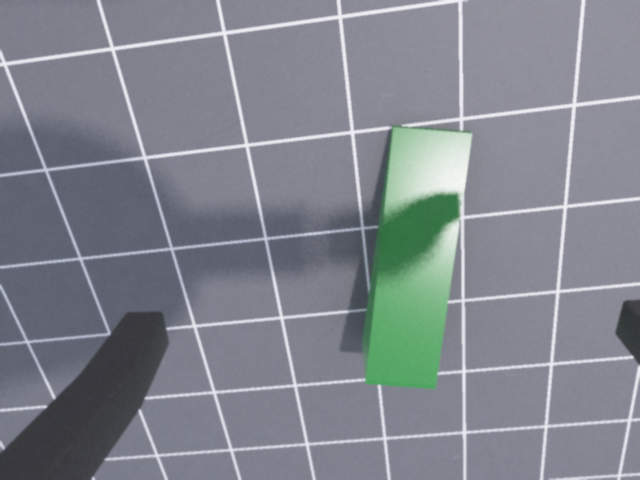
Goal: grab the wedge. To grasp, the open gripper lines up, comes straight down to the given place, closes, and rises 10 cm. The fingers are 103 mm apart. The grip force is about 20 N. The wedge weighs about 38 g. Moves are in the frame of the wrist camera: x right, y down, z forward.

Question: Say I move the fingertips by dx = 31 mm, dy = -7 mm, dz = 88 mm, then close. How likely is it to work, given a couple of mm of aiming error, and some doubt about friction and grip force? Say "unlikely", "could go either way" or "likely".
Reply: likely

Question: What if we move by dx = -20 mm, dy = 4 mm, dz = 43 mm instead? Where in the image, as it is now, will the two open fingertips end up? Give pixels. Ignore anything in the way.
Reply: [141, 319] and [473, 311]

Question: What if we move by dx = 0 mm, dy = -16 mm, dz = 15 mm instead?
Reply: [182, 256] and [585, 245]

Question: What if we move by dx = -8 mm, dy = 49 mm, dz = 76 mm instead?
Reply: [202, 426] and [479, 421]

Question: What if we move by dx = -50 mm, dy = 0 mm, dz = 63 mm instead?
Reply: [77, 298] and [370, 290]
